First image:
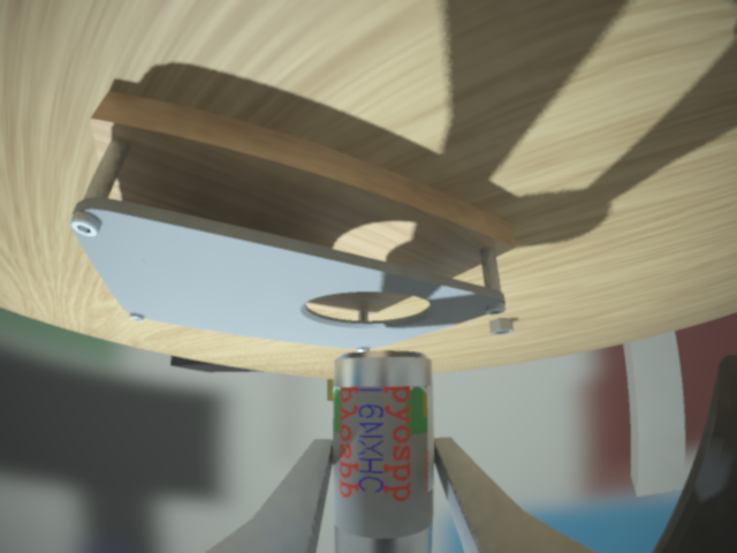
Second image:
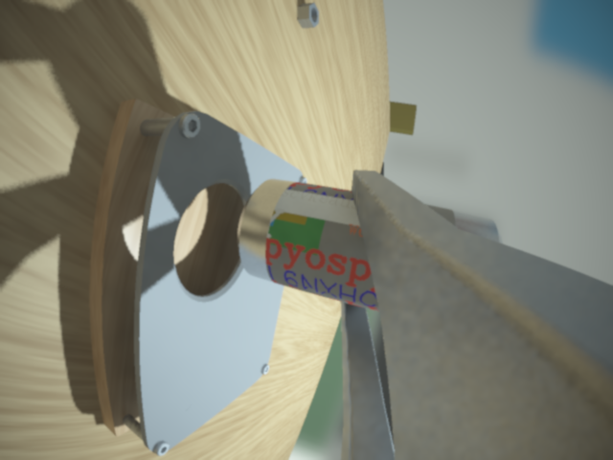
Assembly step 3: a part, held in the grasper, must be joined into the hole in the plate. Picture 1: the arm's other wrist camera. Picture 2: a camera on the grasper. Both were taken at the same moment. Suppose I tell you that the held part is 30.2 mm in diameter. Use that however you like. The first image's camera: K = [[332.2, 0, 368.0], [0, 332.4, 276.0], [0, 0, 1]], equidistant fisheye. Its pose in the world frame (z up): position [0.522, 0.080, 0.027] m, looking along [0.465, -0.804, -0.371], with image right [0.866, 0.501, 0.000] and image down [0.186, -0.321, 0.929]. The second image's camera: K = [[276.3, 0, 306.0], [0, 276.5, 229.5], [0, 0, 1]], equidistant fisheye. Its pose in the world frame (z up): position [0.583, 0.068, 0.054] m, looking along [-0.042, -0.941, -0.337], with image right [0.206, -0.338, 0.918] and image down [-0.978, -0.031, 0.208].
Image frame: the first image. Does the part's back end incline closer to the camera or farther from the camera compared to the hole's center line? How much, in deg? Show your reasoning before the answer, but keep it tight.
Leading end at (382,356)
50 mm back along its center line: (383,512)
If it were straight, that would be at (383,513)
The difference has a component of 1.1 px farther from the camera
At about 0.99 px/mm, that's 1.1 / 0.99 = 1.1 mm
Its back end leans asin(1.1 / 50) = 1° that way, so its leading end points closer to the camera
Answer: Farther, 1°
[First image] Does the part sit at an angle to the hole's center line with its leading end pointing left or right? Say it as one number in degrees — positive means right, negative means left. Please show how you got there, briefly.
Leading end at (382,356)
50 mm back along its center line: (383,512)
If it were straight, that would be at (383,513)
The difference has a component of 0.1 px right
At about 3.31 px/mm, that's 0.1 / 3.31 = 0.0 mm
Its back end leans asin(0.0 / 50) = 0° that way
Answer: 0
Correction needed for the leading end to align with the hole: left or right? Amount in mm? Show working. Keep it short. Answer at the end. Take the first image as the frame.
Leading end at (382,356), hole at (367,313)
Gap along the axis ≈ 11.9 mm
Pushed straight in, it lands at (382,319)
Its miss has a component of 14.8 px right
Scale that way ≈ 3.24 px/mm
Offset = 14.8 / 3.24 = 4.6 mm
Answer: Left, 4.6 mm
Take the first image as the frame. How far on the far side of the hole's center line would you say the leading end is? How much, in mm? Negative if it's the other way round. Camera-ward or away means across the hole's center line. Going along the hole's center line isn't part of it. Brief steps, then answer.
The first image: leading end at (382,356), hole at (367,313)
The second image: leading end at (261,227), hole at (220,242)
Let g be the gap along the axis, d the offset away from the first image's camera, and s the offset to the right in the first image
s ≈ 4.6 mm
In the first image it looks 13.3 mm out along the axis: 0.96 g + 0.27 d - 0.01 s = 13.3
In the second image it looks -8.1 mm across the axis (down is positive): -0.67 d - 0.75 s = -8.1
Solving: g = 12.0 mm, d = 6.9 mm
Answer: 6.9
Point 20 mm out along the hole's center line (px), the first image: (367,380)
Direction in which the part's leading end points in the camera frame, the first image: [0.00, -0.94, 0.35]
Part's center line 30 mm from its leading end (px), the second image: (358,248)
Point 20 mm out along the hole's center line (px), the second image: (274,258)
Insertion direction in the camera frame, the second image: [-0.92, -0.21, 0.34]
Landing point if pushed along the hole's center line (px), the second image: (231,219)
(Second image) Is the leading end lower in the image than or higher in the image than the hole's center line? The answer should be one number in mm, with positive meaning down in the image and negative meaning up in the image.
-8.0
